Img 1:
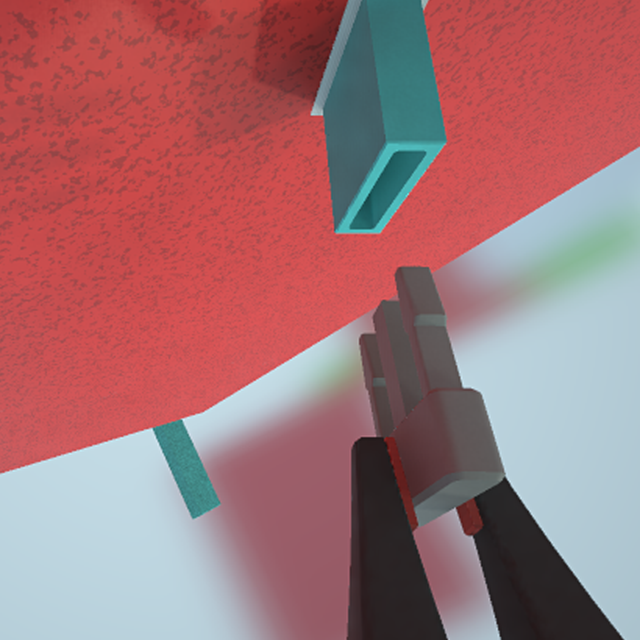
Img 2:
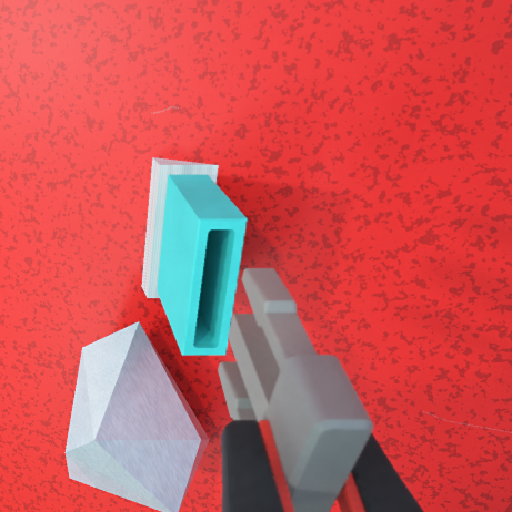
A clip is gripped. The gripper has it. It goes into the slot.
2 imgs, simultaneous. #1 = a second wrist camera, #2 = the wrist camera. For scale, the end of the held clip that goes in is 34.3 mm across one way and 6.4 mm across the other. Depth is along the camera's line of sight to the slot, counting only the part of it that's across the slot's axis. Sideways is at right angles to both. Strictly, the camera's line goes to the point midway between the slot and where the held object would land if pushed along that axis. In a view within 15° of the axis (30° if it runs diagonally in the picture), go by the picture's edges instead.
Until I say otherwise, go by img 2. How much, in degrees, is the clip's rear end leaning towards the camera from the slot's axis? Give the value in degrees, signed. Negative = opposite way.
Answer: -10.8

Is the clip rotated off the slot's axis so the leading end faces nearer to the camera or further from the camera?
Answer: Nearer

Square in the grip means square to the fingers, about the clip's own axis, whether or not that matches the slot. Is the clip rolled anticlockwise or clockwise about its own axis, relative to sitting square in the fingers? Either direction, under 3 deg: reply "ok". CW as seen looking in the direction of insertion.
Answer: ok

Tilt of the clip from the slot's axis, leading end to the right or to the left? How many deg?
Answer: 6.8 deg right

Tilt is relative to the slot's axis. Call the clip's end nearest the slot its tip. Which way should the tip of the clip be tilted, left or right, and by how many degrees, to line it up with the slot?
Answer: Left, 6.8 degrees

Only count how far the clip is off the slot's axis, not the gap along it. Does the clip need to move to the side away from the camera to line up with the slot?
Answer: Yes

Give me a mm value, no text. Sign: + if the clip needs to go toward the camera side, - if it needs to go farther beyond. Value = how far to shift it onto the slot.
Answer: -4.3

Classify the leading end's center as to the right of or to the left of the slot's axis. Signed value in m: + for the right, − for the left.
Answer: 0.0024
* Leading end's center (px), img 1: (390, 307)
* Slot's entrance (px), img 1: (382, 195)
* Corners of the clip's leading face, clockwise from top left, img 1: (398, 266), (430, 266), (384, 340), (357, 340)
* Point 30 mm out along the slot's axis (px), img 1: (399, 319)
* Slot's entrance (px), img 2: (213, 291)
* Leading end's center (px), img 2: (244, 323)
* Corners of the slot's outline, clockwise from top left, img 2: (208, 229), (235, 229), (218, 347), (193, 347)
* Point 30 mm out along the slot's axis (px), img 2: (249, 353)
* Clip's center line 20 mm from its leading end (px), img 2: (272, 393)
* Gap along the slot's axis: 0.0256 m
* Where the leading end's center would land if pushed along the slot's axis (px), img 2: (214, 274)
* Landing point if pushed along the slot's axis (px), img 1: (377, 205)
